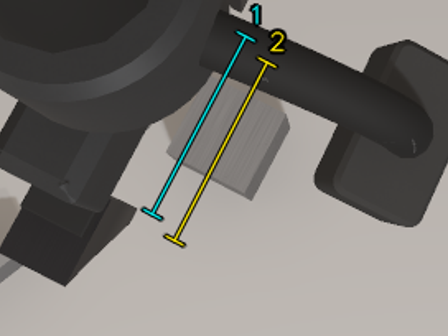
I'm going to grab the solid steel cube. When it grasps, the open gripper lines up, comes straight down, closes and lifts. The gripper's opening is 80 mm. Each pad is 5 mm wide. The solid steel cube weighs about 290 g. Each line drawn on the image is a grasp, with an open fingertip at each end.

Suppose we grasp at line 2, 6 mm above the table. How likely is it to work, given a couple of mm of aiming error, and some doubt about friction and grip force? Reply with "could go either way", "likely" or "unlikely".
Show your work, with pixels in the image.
Open fingertips: (174, 240) and (267, 62)
Way in: clear.
The fingers overlap it by 27 mm from their tips.
Width at the pads: 33 mm
Once gripped, the pads press on it head-on.
Weight: about 290 g
Center of mass: (230, 139), 3 mm horizontally from the middle of where it's gripped
The pads can hold that.
Answer: likely
